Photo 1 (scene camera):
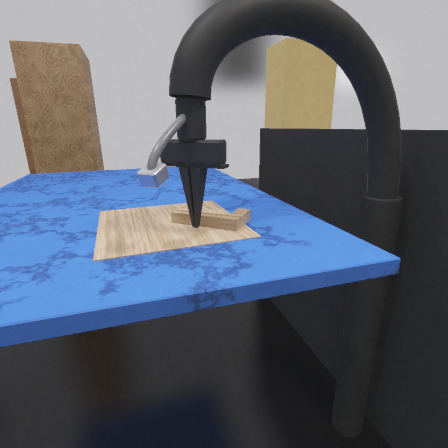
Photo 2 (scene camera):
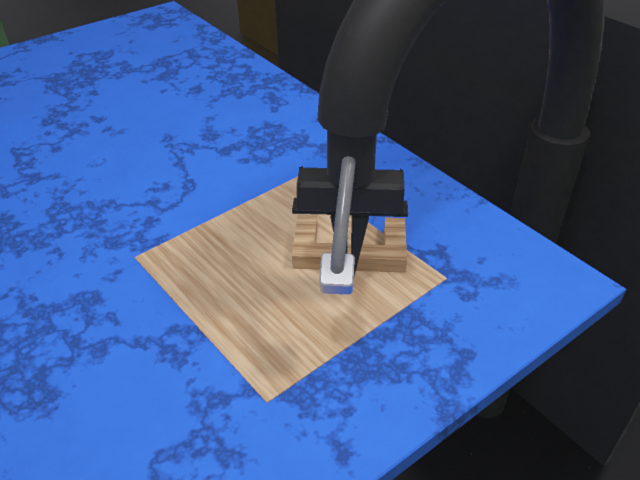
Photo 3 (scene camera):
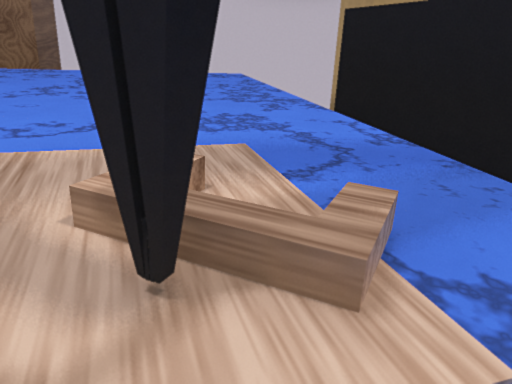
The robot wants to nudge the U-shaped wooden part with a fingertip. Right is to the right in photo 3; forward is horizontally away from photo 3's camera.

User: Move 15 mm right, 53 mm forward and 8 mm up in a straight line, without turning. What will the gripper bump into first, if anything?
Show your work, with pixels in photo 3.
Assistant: Path of the gripper's tip: (156, 277) to (210, 204)
Height above the table: 7 mm to 15 mm
After 22 mm, a finger hits the U-shaped wooden part at (184, 214).
Answer: The U-shaped wooden part
